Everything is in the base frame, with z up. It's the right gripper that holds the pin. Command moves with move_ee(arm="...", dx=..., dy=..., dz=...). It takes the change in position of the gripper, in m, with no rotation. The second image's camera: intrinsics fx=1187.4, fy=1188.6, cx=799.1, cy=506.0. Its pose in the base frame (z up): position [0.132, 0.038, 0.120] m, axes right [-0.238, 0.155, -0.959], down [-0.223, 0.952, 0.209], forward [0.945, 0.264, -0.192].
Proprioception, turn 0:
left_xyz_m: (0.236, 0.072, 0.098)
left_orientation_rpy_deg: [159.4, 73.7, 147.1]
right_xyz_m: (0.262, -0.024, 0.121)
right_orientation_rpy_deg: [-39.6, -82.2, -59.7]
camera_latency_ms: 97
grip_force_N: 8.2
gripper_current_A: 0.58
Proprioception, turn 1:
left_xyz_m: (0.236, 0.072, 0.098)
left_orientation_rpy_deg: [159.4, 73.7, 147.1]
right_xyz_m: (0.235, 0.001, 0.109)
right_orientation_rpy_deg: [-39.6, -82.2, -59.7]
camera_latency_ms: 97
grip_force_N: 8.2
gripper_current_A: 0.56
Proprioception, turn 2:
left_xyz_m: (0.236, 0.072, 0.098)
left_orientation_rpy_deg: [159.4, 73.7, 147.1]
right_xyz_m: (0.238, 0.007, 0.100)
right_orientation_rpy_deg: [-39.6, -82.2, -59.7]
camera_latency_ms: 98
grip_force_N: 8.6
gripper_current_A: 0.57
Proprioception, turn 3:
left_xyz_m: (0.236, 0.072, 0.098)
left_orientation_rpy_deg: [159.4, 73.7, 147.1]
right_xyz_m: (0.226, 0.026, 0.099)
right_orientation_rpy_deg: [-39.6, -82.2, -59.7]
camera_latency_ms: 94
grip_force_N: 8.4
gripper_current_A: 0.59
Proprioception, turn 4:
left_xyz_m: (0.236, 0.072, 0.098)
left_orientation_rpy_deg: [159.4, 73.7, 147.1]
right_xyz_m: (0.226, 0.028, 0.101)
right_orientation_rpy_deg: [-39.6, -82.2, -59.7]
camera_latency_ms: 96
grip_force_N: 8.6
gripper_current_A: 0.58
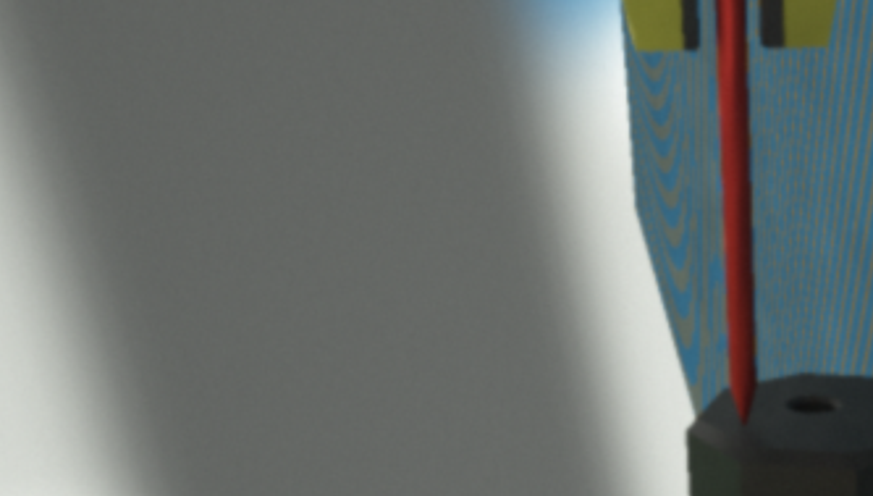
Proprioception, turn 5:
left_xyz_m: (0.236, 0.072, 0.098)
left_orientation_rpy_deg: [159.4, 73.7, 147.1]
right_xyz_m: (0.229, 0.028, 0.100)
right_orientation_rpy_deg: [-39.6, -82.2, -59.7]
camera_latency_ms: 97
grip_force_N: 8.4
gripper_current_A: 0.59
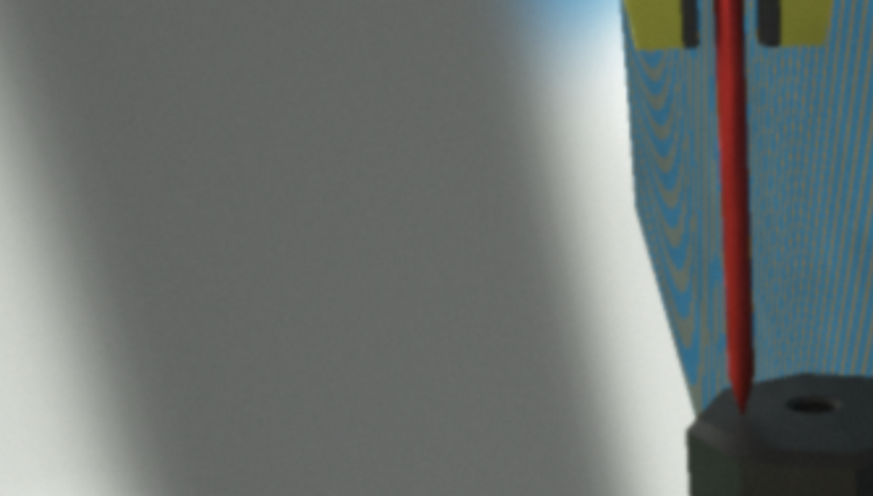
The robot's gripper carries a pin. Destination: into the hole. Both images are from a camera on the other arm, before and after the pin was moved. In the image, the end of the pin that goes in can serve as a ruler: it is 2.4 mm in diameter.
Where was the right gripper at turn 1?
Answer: (0.235, 0.001, 0.109)
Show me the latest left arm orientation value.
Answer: [159.4, 73.7, 147.1]
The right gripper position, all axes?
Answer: (0.229, 0.028, 0.100)
